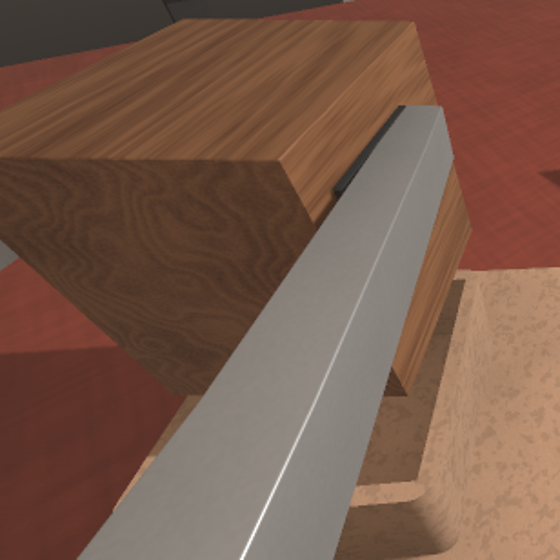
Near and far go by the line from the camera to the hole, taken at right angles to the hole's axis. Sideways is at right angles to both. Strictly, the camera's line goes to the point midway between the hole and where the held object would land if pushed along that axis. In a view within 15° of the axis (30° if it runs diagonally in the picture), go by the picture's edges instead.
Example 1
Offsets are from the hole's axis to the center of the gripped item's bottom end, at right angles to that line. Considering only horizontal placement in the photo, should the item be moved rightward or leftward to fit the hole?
It should be moved leftward.

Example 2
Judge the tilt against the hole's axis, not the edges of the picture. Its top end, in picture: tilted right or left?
left

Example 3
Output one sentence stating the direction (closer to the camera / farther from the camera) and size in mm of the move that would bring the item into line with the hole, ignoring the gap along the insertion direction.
Move it 11.1 mm closer to the camera.

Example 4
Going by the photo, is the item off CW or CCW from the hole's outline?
It's off 5° CW.

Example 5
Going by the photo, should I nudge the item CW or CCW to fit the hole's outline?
Nudge it 5° CCW.
